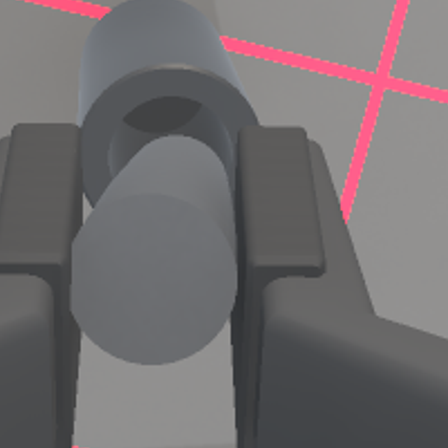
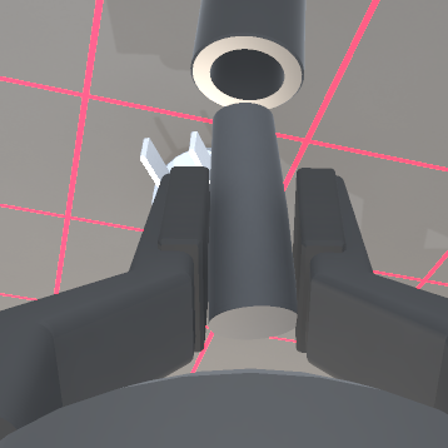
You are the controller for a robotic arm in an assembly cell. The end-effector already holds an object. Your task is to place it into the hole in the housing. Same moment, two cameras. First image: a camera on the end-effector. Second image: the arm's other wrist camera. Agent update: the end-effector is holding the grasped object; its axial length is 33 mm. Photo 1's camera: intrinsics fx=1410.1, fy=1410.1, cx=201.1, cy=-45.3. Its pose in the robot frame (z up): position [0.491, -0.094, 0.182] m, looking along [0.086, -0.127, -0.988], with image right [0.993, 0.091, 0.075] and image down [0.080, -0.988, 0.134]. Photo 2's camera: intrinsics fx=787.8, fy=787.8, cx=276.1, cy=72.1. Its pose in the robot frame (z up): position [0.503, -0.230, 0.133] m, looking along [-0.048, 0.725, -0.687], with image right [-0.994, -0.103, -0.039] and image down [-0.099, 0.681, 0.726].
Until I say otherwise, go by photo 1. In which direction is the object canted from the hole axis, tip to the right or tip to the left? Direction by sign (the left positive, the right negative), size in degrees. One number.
-5
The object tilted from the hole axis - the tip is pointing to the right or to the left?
right
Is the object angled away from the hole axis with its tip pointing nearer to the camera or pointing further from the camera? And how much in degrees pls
further, 7°
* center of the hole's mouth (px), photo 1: (170, 156)
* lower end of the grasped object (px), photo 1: (176, 186)
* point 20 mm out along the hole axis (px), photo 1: (182, 219)
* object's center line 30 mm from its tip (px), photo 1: (153, 268)
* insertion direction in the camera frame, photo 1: [-0.07, -0.13, 0.99]
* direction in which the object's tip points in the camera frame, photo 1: [0.04, -0.04, 1.00]
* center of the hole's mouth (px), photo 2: (247, 75)
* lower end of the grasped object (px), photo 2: (243, 120)
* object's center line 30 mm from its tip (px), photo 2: (253, 301)
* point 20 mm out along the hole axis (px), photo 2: (238, 171)
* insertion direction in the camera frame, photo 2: [0.04, -0.73, 0.69]
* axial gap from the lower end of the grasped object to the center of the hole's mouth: 9.9 mm
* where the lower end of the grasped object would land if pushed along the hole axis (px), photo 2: (247, 75)
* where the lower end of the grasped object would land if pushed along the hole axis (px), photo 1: (170, 157)
